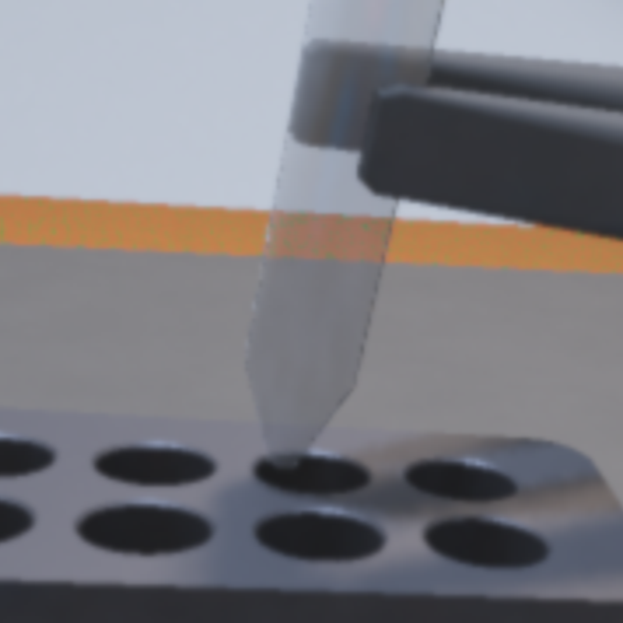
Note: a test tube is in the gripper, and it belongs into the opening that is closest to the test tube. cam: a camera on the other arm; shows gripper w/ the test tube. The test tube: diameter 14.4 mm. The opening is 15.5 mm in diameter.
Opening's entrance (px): (311, 471)
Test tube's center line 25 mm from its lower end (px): (319, 280)
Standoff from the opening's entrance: 1.4 mm
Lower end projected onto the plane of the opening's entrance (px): (281, 471)
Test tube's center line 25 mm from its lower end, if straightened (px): (291, 270)
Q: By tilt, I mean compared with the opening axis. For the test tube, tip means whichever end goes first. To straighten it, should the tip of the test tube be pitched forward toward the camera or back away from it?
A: The tip should be pitched forward toward the camera.
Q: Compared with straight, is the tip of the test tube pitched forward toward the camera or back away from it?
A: The tip is pitched back away from the camera.
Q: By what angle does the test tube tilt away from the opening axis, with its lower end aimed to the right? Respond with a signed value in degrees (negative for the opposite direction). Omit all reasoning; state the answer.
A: -8
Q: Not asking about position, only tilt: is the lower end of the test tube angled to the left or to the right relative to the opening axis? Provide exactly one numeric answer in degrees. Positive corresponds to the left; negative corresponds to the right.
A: +8
